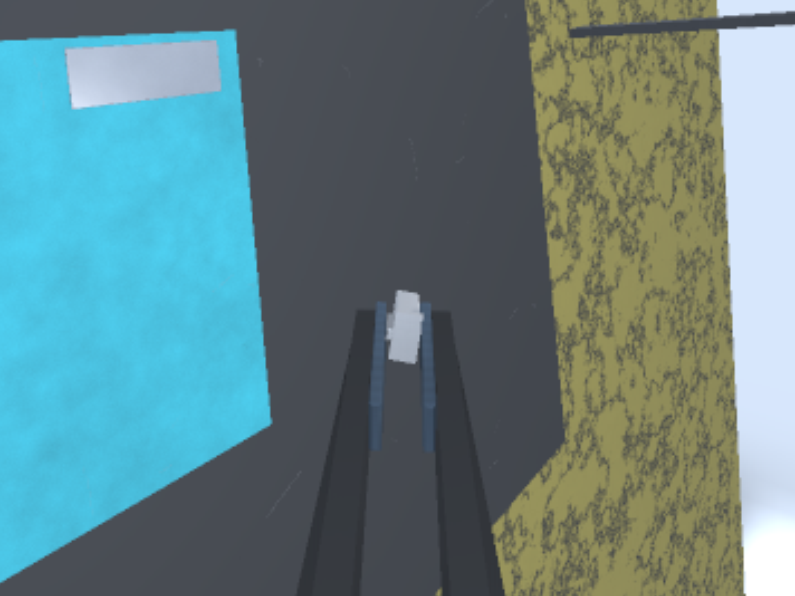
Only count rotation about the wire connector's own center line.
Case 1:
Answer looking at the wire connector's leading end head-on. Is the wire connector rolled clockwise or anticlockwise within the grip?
Anticlockwise
